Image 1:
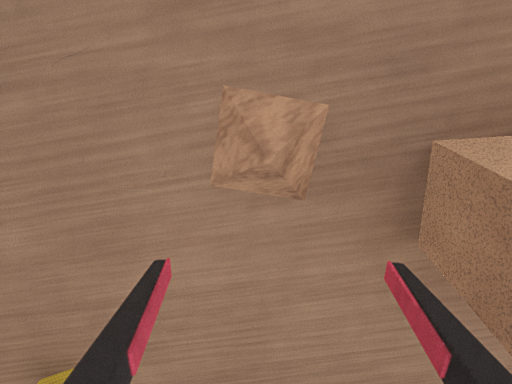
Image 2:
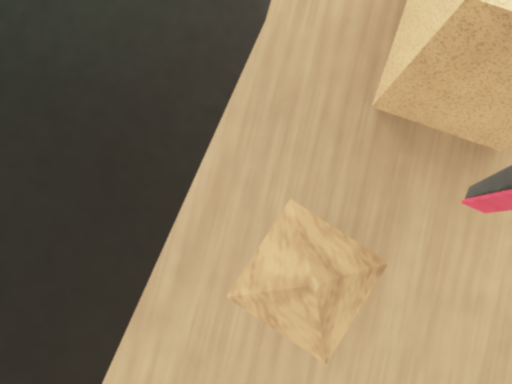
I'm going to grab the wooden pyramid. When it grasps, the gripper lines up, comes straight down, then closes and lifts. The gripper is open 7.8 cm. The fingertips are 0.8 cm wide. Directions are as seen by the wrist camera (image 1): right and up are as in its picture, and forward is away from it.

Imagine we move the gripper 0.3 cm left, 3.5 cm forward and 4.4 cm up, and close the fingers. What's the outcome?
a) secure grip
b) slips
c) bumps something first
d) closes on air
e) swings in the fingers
b

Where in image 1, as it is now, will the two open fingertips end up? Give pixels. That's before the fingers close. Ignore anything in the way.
(182, 154) and (349, 157)

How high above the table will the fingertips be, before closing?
1.6 cm

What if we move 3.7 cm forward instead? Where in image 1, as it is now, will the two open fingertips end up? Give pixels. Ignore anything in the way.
(190, 249) and (355, 251)

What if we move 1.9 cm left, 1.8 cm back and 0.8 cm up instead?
(94, 255) and (345, 258)
